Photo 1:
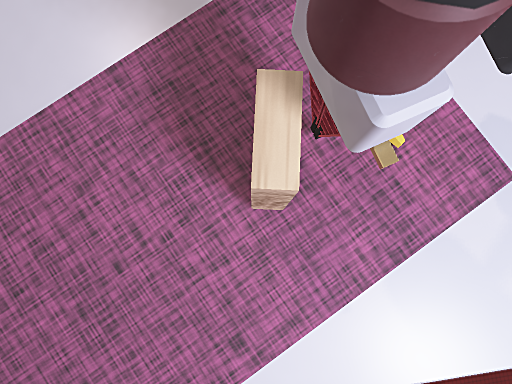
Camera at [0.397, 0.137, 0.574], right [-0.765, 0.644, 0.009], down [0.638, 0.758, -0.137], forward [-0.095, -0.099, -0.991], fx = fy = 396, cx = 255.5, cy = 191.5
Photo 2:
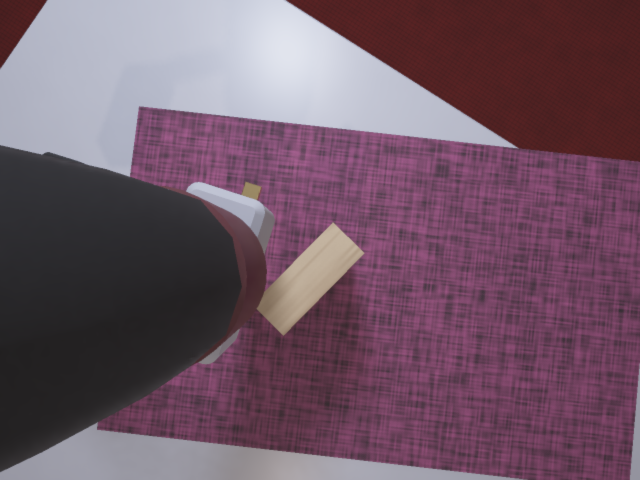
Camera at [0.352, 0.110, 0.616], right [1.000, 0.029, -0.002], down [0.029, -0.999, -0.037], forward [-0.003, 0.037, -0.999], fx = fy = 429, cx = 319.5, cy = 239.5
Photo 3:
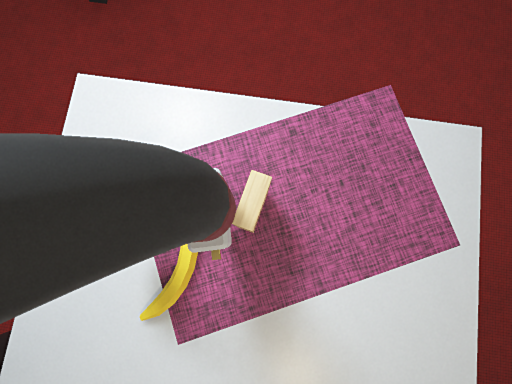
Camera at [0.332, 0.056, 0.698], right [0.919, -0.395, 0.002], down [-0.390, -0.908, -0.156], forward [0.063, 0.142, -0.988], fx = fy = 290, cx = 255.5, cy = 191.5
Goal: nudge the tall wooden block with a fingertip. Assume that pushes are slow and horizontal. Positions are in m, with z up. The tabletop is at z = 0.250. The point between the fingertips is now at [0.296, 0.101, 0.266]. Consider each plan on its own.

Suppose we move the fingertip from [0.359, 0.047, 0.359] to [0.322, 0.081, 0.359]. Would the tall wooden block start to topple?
Yes.

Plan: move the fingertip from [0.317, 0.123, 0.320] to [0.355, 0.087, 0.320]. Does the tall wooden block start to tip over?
Yes

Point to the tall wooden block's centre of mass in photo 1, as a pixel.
[272, 153]
